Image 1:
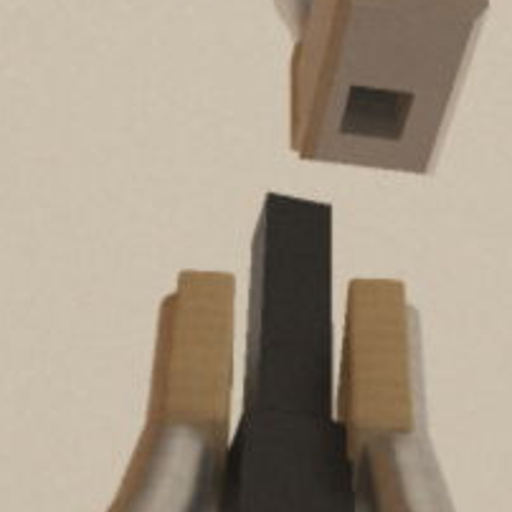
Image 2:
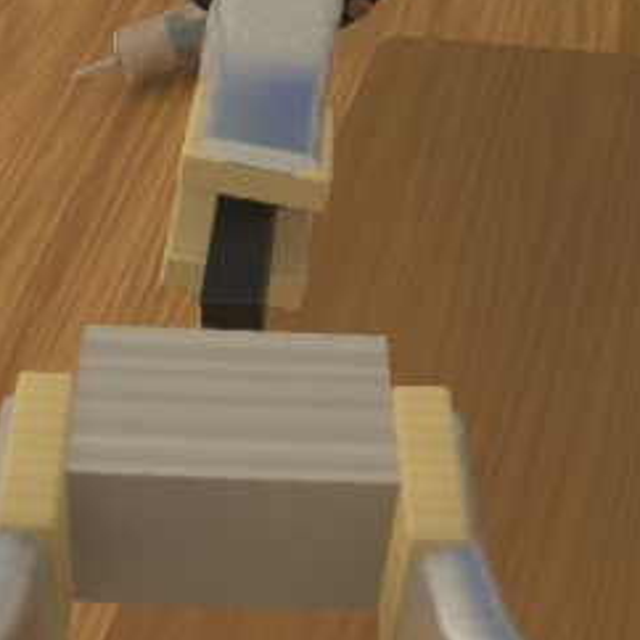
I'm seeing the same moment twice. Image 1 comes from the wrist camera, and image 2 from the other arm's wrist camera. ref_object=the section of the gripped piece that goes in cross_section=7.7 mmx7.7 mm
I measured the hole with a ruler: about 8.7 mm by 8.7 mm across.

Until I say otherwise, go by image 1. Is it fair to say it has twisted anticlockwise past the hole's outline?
No

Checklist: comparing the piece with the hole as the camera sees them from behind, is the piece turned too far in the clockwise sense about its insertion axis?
Yes

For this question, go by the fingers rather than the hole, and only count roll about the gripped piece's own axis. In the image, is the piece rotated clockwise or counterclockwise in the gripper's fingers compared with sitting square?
clockwise

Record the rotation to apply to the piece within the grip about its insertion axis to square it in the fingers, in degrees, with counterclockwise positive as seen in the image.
+12°

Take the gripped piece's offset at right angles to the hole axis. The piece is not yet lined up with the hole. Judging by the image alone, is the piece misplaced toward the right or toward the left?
Toward the left

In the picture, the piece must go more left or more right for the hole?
More right

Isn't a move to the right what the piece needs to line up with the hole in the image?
Yes

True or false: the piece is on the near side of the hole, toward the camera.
True

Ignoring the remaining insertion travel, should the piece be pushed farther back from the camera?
Yes.

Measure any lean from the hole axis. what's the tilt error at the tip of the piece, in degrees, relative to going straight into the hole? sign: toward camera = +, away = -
-5°

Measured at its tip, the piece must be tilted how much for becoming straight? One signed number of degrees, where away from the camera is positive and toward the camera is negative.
-5°
